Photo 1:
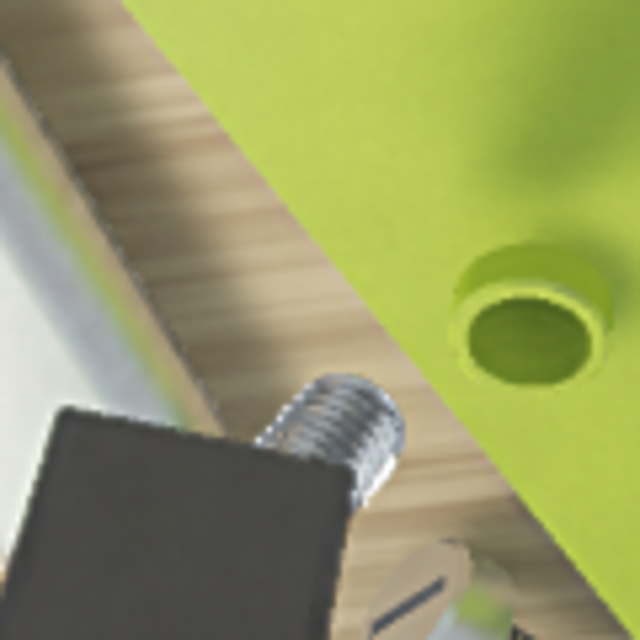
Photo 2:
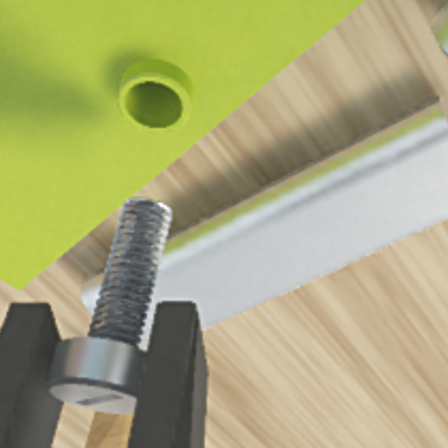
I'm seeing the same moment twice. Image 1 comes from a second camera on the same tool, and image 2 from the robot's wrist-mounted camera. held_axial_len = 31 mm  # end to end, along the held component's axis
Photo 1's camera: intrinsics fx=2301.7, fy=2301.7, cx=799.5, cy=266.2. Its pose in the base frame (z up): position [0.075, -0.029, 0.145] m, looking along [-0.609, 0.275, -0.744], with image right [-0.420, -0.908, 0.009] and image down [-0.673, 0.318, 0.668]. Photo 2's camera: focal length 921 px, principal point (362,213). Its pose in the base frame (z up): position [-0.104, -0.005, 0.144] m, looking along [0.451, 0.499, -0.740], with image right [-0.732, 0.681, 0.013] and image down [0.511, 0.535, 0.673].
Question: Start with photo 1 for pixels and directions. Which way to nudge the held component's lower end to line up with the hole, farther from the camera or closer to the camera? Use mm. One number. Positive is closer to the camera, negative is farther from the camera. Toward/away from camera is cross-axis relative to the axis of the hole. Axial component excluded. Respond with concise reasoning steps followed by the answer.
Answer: Photo 1: tip at (355,419), hole at (529,342)
Photo 2: tip at (148,207), hole at (153,105)
Let g be the gap along the axis, d the offset away from photo 1's camera, and s the offset to the right in photo 1
s ≈ -11.1 mm
In photo 1 it looks 6.4 mm out along the axis: 0.7 g + 0.72 d + 0.03 s = 6.4
In photo 2 it looks 15.8 mm out along the axis: 0.61 g - 0.36 d - 0.71 s = 15.8
Solving: g = 11.8 mm, d = -2.1 mm
=> -2.1
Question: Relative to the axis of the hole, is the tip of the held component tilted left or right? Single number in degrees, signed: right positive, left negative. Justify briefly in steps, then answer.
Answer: Tip at (355,419)
10 mm back along its center line: (287,500)
If it were straight, that would be at (334,531)
The difference has a component of 50.5 px left
At about 15.87 px/mm, that's 50.5 / 15.87 = 3.2 mm
Its rear end leans asin(3.2 / 10) = 19° that way, so its tip points right
=> 19
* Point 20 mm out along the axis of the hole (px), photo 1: (505,552)
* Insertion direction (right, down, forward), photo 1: [-0.01, -0.67, 0.74]
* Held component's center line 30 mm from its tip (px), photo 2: (100,391)
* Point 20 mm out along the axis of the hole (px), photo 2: (132,187)
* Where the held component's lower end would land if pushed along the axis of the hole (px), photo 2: (159,160)
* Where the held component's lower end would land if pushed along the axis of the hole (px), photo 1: (377,300)
